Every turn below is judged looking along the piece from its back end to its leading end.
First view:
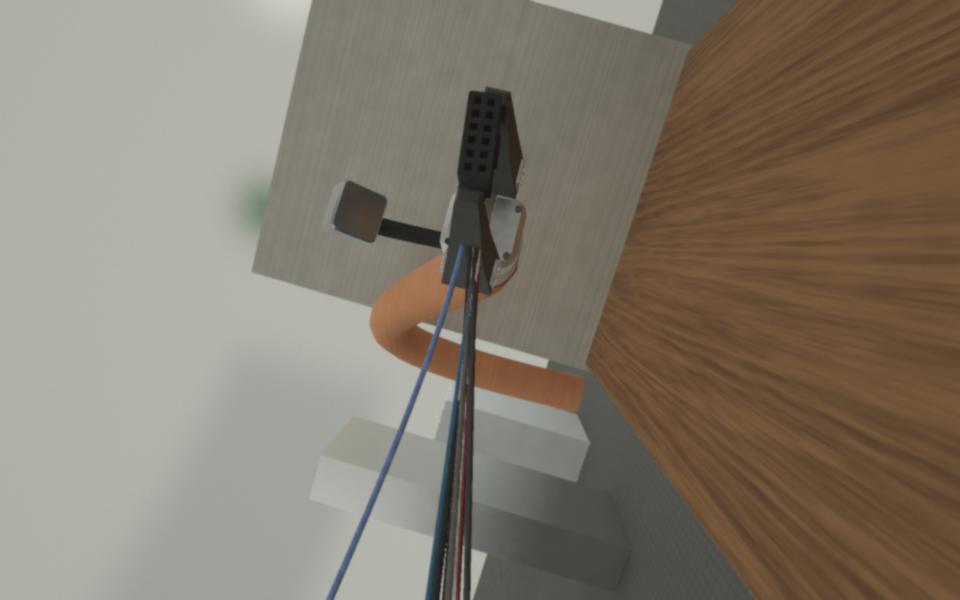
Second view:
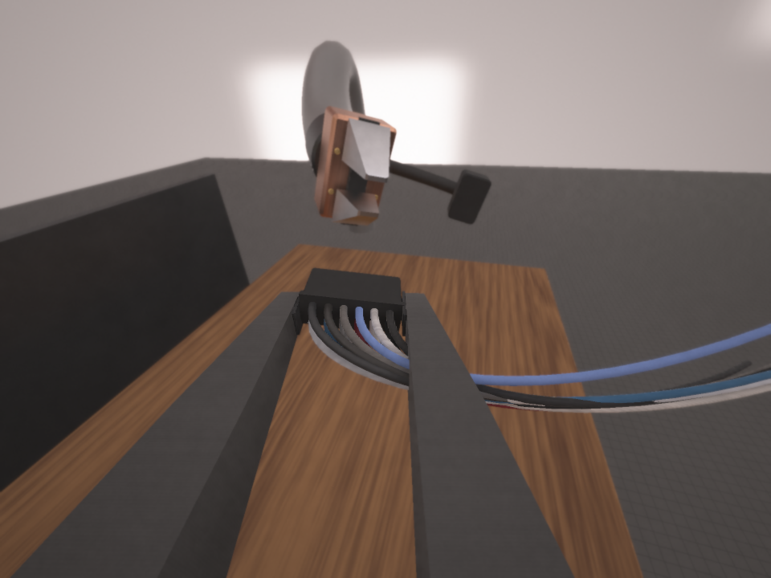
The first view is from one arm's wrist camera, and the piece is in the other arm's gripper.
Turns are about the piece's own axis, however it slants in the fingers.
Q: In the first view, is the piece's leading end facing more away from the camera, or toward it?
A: Toward
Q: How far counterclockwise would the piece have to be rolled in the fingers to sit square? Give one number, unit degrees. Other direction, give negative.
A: 6.9
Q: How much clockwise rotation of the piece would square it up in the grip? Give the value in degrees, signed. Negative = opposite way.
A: -6.9
